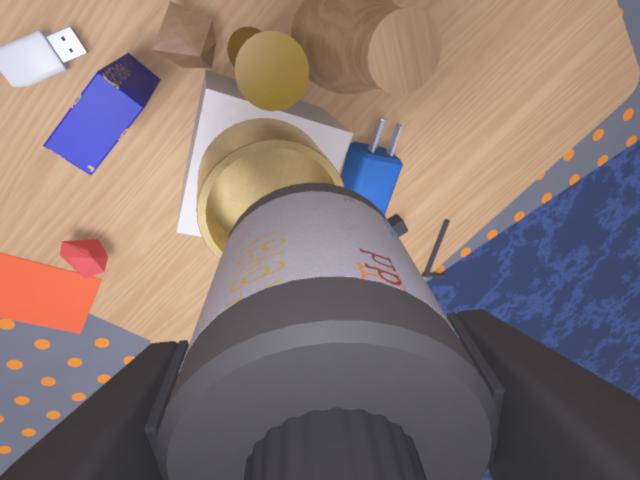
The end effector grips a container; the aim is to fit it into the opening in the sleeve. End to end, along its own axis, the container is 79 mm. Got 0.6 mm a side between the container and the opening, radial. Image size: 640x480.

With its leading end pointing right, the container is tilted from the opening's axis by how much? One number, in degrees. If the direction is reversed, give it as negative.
9

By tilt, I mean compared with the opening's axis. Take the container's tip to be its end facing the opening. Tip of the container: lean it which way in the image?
Left

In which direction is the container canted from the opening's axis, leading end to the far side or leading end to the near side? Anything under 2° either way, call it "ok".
far side

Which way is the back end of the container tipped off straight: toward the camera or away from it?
The back end is tipped toward the camera.

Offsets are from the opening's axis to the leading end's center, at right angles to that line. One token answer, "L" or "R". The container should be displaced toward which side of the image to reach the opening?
L

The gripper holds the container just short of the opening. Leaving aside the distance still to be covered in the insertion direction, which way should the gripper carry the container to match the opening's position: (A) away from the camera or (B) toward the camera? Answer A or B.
A

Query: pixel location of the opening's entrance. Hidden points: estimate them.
(275, 214)

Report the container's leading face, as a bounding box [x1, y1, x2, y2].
[231, 187, 391, 329]

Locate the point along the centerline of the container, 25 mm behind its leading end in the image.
(317, 312)

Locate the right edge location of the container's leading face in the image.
(389, 240)

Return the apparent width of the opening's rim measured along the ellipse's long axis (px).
134

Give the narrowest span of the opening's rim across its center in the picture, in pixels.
119

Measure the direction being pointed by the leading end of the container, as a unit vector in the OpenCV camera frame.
[-0.06, -0.42, 0.91]

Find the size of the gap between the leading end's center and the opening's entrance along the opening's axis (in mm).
45

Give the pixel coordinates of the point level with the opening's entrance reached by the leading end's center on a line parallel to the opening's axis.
(286, 203)

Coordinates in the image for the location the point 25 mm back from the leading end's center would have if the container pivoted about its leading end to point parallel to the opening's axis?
(335, 318)
